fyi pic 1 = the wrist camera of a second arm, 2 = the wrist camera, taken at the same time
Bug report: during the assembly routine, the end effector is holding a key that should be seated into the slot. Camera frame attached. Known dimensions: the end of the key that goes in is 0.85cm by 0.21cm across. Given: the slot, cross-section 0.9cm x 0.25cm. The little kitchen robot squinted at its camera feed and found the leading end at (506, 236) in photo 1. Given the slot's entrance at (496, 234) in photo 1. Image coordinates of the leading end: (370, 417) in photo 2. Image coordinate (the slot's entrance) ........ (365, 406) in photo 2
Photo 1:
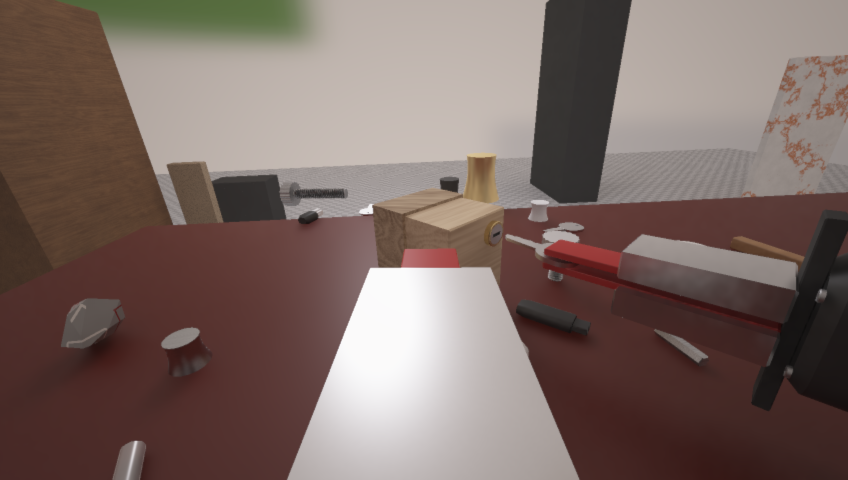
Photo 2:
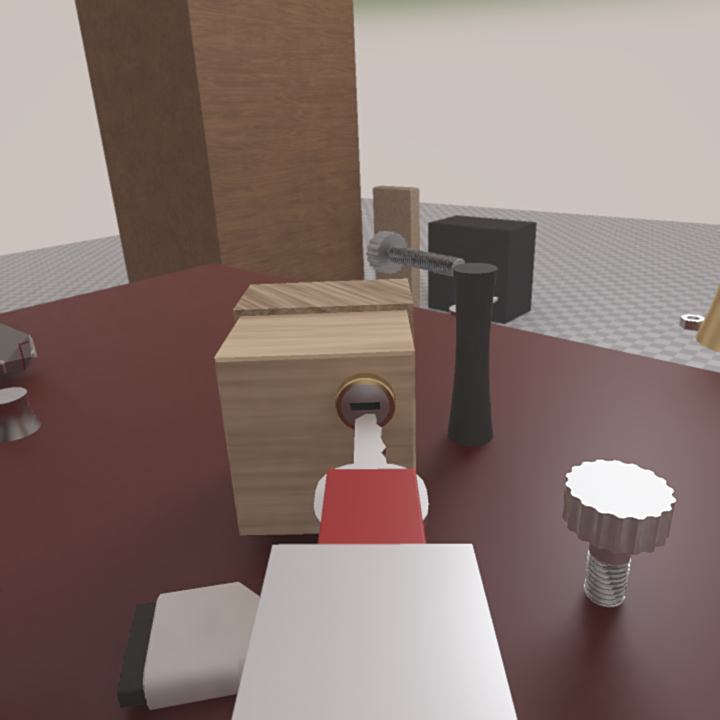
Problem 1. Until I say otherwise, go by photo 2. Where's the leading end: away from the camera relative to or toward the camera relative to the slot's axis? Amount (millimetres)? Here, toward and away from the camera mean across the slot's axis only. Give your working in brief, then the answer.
Photo 2: leading end at (370, 417), slot at (365, 406)
Photo 1: leading end at (506, 236), slot at (496, 234)
Let g be the gap along the axis, d the offset away from photo 2's camera, and s the offset to the right in photo 2
s ≈ 1.5 mm
In photo 2 it looks 3.1 mm out along the axis: 0.45 g + 0.89 d - 0.01 s = 3.1
In photo 1 it looks 6.8 mm out along the axis: 0.86 g + 0.2 d + 0.47 s = 6.8
Solving: g = 7.1 mm, d = -0.1 mm
So: 0.1 mm toward
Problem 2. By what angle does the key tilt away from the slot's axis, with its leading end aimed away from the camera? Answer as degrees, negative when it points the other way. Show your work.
If it were straight, the key would be seen about 28° from end-on
It's seen about 32° from end-on
Its back end leans 32 - 28 = 4° away from the camera, so its leading end points toward the camera
So: -4
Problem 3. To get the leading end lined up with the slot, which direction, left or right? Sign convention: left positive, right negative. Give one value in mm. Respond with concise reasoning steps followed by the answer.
Leading end at (370, 417), slot at (365, 406)
Gap along the axis ≈ 7.1 mm
Pushed straight in, it lands at (370, 405)
Its miss has a component of 5.1 px right
Scale that way ≈ 3.35 px/mm
Offset = 5.1 / 3.35 = 1.5 mm
So: 1.5
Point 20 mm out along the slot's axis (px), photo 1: (522, 241)
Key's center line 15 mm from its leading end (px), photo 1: (525, 243)
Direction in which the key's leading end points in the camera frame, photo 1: [-0.70, -0.32, 0.65]
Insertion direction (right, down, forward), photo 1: [-0.70, -0.26, 0.67]
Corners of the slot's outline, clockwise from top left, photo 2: (350, 402), (380, 402), (380, 409), (350, 410)
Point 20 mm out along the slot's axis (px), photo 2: (364, 440)
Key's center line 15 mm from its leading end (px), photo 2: (370, 446)
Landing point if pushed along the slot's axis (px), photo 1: (497, 233)
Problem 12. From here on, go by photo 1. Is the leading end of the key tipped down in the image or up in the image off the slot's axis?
Up
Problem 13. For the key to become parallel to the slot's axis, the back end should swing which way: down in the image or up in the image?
Up
